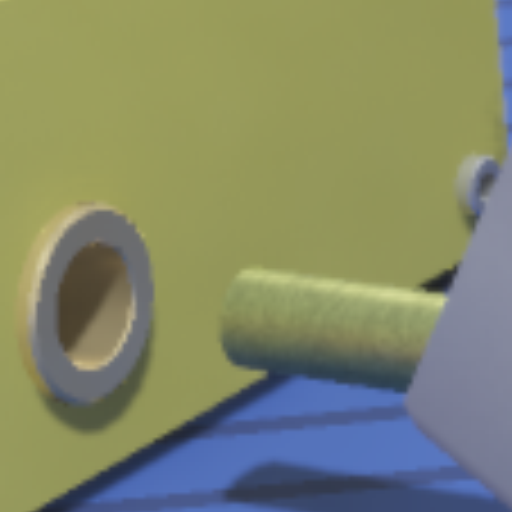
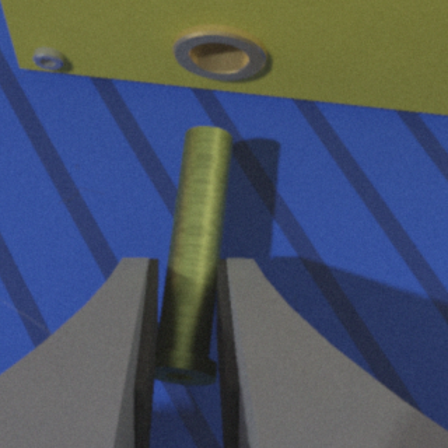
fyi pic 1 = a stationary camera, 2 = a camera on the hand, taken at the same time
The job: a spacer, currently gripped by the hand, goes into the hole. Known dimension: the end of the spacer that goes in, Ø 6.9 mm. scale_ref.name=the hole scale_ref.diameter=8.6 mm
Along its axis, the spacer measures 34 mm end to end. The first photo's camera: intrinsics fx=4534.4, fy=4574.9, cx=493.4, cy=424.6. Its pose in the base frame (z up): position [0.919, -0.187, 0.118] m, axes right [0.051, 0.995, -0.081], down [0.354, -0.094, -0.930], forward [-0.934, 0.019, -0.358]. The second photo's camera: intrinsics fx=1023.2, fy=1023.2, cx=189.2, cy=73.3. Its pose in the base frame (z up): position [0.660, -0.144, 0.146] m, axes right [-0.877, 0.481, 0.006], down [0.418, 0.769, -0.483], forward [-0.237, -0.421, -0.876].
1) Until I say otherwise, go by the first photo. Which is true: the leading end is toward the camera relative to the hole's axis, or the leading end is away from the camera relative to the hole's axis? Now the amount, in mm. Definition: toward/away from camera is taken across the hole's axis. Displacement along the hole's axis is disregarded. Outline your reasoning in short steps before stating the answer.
The first photo: leading end at (249, 318), hole at (95, 305)
The second photo: leading end at (209, 137), hole at (218, 58)
Let g be the gap along the axis, d the offset away from the first photo's camera, and s the offset downward in the first photo
s ≈ -0.7 mm
In the first photo it looks 10.4 mm out along the axis: 0.8 g + 0.6 d = 10.4
In the second photo it looks 0.0 mm across the axis (right is positive): 0.93 d - 0.38 s = 0.0
Solving: g = 13.2 mm, d = -0.3 mm
So: Toward, 0.3 mm
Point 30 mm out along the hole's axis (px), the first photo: (454, 358)
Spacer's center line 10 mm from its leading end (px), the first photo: (370, 335)
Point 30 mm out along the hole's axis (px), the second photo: (195, 251)
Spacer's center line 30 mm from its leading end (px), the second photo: (182, 348)
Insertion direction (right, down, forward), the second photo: [0.12, -0.87, 0.48]
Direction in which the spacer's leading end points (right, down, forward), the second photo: [0.12, -0.87, 0.48]
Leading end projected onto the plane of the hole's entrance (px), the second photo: (219, 56)
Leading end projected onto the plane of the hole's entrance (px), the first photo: (94, 295)

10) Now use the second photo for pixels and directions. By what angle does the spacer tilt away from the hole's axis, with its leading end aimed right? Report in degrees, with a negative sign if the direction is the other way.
0
